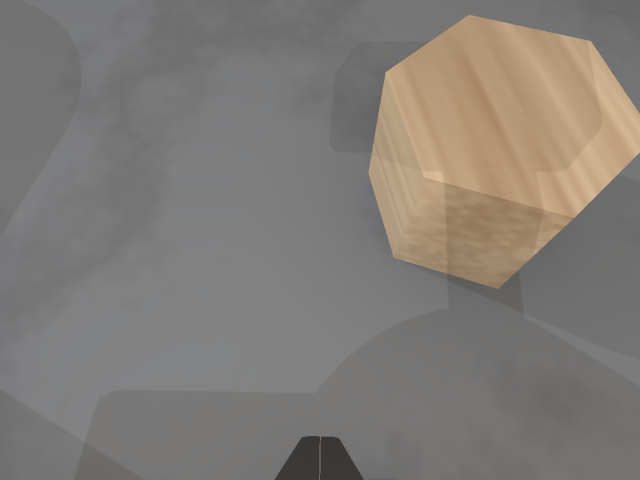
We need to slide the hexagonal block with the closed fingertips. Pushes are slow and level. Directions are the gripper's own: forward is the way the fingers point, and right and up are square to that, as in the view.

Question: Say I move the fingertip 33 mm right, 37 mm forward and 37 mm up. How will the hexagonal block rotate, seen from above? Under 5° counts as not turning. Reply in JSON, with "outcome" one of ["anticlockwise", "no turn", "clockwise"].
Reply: {"outcome": "no turn"}
